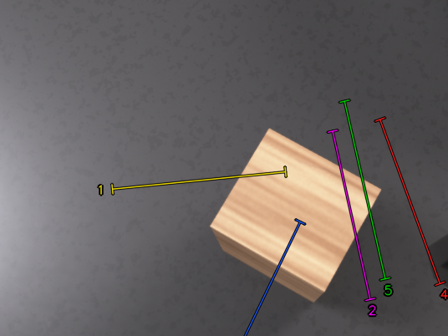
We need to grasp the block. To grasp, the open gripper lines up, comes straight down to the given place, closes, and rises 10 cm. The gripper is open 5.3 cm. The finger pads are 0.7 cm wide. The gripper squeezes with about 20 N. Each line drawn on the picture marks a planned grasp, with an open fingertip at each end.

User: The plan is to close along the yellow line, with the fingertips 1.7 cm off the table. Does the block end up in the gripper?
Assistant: No.
